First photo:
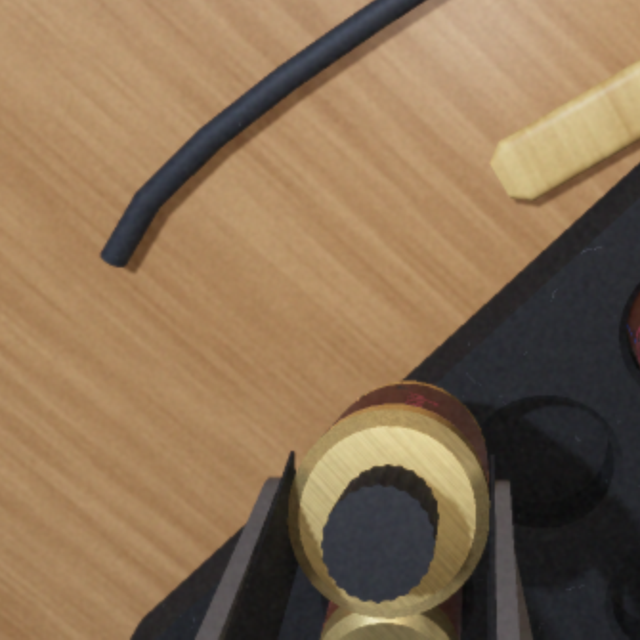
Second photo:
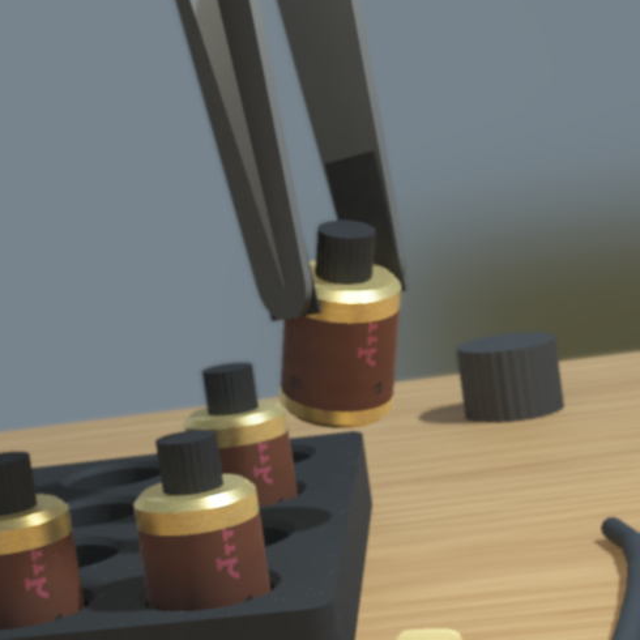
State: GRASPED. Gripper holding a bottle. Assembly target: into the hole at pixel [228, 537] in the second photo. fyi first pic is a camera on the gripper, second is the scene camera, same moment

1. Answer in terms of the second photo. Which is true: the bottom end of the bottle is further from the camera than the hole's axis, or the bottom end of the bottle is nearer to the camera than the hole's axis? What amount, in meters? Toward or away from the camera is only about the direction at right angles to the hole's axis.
0.0037 m further
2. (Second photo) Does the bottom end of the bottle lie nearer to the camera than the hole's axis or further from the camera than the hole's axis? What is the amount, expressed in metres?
0.0037 m further
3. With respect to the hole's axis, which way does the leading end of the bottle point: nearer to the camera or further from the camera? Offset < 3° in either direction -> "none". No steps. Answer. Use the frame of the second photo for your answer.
further
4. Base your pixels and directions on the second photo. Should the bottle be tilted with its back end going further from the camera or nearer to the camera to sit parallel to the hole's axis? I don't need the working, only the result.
further
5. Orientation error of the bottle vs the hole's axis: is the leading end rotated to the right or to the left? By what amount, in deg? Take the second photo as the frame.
10° left
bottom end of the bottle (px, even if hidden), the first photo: (408, 460)
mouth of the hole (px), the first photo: (544, 469)
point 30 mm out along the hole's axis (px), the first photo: (555, 553)
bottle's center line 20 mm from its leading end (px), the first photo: (398, 488)
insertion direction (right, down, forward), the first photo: [-0.01, -0.19, 0.98]
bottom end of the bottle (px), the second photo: (335, 408)
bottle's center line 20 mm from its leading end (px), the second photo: (339, 335)
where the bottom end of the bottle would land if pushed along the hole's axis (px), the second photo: (351, 516)
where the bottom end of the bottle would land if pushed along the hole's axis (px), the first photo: (419, 393)
